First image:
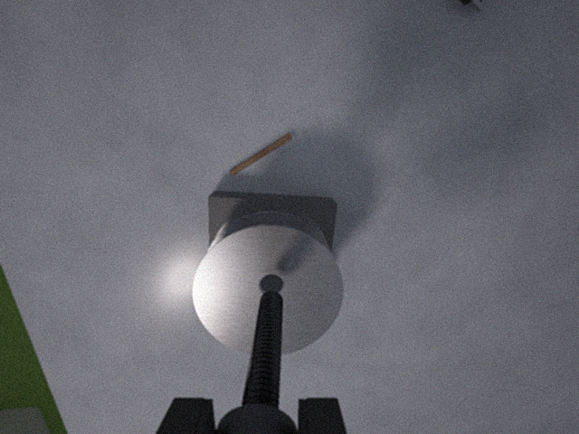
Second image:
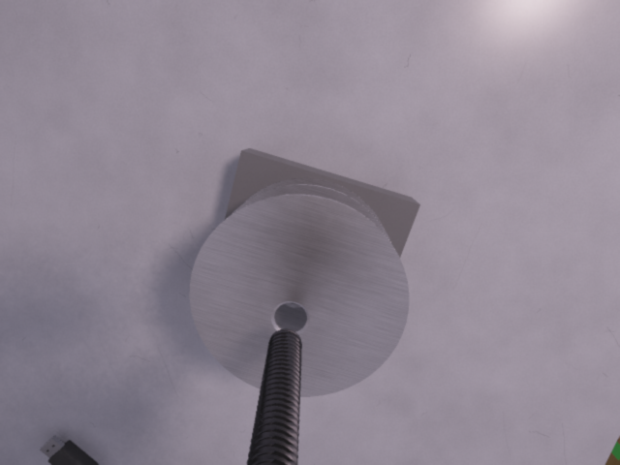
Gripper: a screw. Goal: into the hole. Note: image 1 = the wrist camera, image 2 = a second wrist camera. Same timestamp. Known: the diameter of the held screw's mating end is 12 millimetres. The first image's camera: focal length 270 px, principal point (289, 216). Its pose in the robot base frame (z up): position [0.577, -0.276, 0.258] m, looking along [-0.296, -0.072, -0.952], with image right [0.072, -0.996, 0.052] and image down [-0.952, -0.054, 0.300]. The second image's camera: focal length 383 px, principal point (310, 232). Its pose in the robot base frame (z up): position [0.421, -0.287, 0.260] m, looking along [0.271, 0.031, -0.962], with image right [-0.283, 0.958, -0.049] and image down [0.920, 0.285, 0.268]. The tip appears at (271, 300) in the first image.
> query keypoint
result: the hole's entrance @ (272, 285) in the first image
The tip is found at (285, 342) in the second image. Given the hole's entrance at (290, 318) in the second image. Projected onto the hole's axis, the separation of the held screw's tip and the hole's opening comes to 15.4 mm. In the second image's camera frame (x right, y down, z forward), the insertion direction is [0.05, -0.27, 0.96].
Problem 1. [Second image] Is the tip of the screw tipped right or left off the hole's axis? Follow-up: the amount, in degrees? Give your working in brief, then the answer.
Tip at (285, 342)
30 mm back along its center line: (279, 403)
If it were straight, that would be at (273, 401)
The difference has a component of 5.6 px right
At about 3.58 px/mm, that's 5.6 / 3.58 = 1.6 mm
Its tail end leans asin(1.6 / 30) = 3° that way, so its tip points left
So: Left, 3°
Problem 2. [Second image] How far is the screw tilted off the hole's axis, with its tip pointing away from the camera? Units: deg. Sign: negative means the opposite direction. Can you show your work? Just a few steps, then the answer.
Tip at (285, 342)
30 mm back along its center line: (279, 403)
If it were straight, that would be at (273, 401)
The difference has a component of 1.1 px away from the camera
At about 3.0 px/mm, that's 1.1 / 3.0 = 0.4 mm
Its tail end leans asin(0.4 / 30) = 1° that way, so its tip points towards the camera
So: -1
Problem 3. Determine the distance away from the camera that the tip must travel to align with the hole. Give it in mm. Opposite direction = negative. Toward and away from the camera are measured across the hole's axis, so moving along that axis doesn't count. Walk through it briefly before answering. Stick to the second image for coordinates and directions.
The second image: tip at (285, 342), hole at (290, 318)
The first image: tip at (271, 300), hole at (272, 285)
Let g be the gap along the axis, d the offset away from the second image's camera, and s the offset to the right in the second image
s ≈ 0.0 mm
In the second image it looks 8.3 mm out along the axis: 0.48 g + 0.88 d = 8.3
In the first image it looks 7.2 mm out along the axis: 0.53 g - 0.85 d + 0.05 s = 7.2
Solving: g = 15.3 mm, d = 1.1 mm
So: -1.1
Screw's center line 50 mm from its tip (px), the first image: (262, 388)
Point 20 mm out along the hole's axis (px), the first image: (271, 307)
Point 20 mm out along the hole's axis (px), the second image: (284, 347)
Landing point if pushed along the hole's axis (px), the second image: (289, 321)
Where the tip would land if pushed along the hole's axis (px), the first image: (272, 283)
